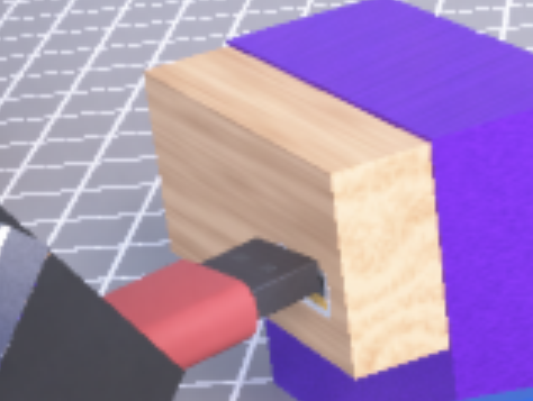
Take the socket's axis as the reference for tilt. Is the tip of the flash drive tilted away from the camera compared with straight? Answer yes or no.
yes

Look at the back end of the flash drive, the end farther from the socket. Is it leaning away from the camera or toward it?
Toward it

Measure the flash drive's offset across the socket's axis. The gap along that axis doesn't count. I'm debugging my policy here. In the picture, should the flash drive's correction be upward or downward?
Downward

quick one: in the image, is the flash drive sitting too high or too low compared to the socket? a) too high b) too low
a

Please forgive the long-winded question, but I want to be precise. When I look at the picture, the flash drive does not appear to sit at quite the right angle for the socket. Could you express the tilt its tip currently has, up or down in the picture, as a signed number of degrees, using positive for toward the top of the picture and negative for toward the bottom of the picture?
+7°

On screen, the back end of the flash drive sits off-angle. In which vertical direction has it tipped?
Down

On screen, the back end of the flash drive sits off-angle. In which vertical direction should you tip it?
Up
